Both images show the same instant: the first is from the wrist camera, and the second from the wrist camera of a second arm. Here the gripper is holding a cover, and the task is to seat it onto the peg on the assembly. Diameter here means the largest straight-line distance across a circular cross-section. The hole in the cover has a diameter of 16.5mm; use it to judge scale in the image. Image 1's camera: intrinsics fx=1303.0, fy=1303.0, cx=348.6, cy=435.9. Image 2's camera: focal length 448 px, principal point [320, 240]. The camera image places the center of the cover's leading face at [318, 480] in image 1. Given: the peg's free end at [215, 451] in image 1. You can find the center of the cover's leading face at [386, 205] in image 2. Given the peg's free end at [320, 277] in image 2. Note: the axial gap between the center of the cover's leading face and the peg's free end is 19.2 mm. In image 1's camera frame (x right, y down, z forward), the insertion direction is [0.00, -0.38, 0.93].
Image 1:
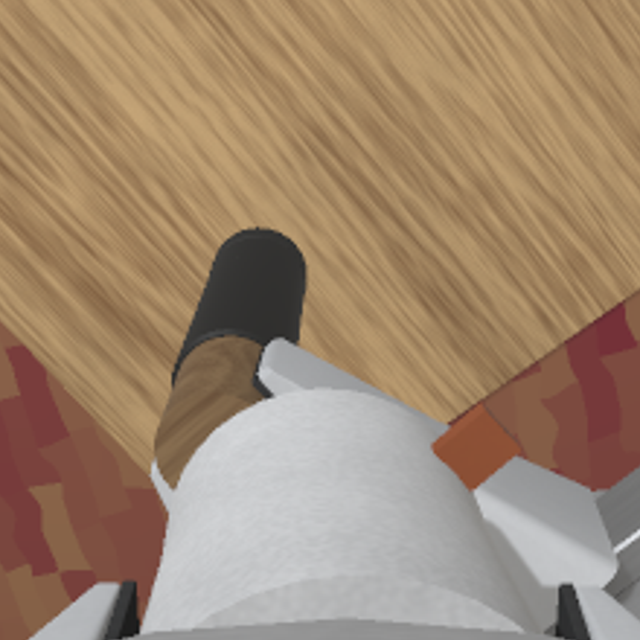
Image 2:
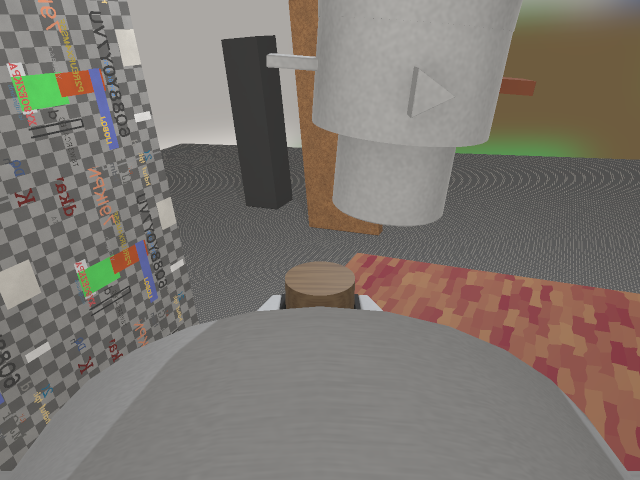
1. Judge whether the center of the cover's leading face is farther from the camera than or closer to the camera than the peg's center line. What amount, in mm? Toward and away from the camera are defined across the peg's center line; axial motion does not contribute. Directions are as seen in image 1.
6.8 mm closer
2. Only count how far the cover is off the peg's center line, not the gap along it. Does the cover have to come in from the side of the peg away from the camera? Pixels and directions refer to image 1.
No
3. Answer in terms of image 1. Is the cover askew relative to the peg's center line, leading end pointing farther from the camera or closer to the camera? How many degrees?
3° farther
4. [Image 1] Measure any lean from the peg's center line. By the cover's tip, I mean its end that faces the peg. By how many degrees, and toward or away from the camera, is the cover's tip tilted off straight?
3 degrees, away from the camera.
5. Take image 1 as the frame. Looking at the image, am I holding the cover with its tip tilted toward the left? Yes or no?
Yes
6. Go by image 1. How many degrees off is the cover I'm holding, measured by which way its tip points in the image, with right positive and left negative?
-3°
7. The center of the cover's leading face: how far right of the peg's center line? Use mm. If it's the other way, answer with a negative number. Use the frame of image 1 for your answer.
12.7
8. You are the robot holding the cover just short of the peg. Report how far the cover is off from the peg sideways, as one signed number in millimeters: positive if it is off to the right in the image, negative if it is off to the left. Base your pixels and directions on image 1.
+12.7 mm
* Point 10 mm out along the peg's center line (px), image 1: [207, 483]
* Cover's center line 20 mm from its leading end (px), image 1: [325, 555]
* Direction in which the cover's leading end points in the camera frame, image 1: [-0.06, -0.34, 0.94]
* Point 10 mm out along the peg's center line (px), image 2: [320, 236]
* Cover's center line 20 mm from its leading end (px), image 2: [401, 100]
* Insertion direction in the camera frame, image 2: [0.00, 0.91, 0.41]
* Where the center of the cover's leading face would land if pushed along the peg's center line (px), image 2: [381, 290]
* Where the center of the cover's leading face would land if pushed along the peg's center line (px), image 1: [321, 418]
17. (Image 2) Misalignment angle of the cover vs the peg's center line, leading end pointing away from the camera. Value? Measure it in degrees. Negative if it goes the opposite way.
0
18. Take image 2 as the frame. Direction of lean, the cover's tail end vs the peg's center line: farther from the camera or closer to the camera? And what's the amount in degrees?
0°
